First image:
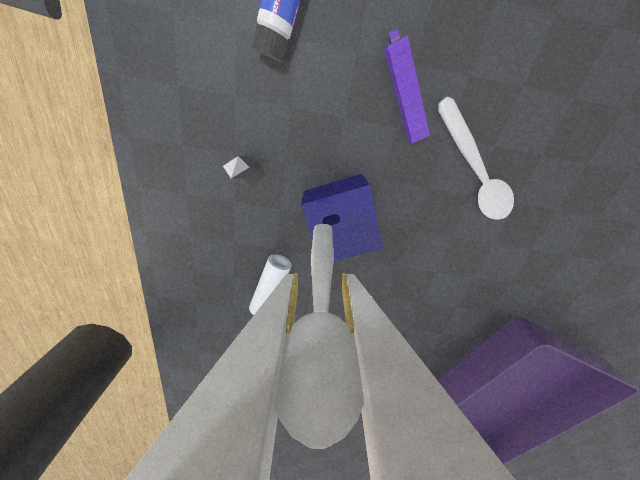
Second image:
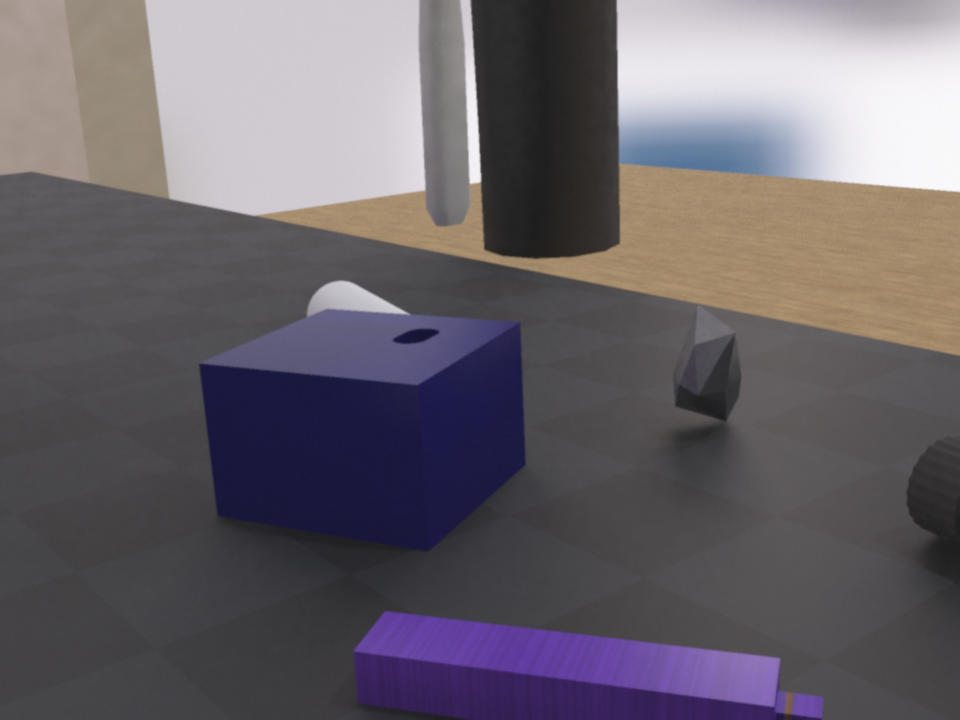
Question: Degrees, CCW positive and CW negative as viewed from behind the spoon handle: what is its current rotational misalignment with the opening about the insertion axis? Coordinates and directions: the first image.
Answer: -17°

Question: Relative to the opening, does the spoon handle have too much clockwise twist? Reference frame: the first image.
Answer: Yes.

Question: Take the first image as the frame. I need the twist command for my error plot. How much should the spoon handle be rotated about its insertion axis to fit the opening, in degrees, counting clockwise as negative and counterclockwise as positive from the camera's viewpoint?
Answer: 17°

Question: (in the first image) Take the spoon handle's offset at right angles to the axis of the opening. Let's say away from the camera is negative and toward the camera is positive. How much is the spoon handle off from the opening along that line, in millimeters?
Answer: +7 mm

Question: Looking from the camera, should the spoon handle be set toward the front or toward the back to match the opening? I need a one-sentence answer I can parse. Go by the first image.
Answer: It should be set toward the back.

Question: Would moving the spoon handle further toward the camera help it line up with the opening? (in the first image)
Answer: No

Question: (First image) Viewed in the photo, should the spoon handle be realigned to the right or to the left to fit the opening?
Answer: Right

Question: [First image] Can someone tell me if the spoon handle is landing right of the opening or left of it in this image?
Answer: It's landing left of it.
